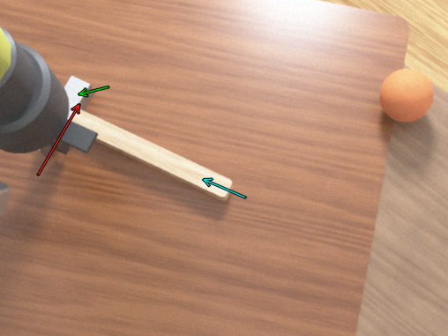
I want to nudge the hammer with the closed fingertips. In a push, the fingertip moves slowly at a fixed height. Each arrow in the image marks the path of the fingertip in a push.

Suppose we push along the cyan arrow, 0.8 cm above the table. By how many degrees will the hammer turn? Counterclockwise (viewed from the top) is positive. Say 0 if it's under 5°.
0
